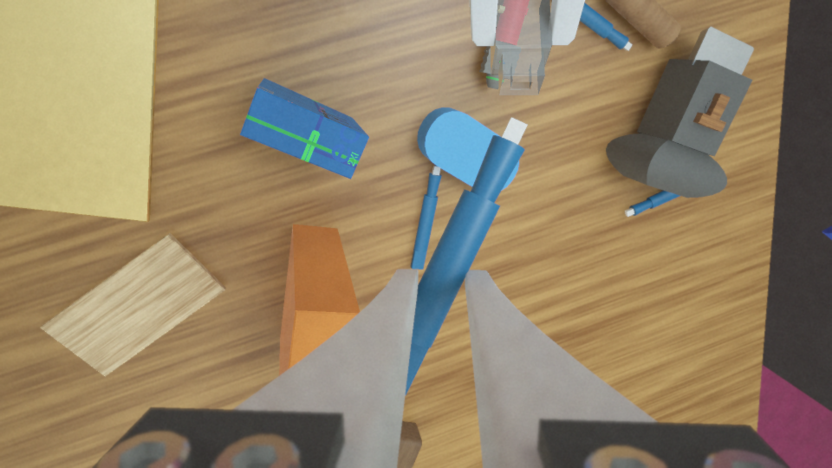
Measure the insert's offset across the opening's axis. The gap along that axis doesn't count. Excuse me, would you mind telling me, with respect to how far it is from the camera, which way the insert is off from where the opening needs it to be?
Too far from the camera
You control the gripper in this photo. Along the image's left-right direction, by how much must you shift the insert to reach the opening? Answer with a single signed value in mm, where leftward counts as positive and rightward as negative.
-0.8 mm
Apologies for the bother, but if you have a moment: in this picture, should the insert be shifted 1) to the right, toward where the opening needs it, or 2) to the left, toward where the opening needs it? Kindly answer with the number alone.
1
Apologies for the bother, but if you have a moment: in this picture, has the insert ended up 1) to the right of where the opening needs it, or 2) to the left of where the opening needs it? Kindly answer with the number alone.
2
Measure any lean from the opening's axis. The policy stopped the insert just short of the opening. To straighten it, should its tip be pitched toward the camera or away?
Its tip should be pitched away from the camera.
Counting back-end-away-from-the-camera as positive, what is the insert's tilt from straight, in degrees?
16 degrees
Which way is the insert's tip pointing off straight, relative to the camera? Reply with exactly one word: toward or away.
toward
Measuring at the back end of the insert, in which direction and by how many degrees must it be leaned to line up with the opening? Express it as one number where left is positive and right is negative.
-28°
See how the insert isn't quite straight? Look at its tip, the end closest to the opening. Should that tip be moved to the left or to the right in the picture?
Left
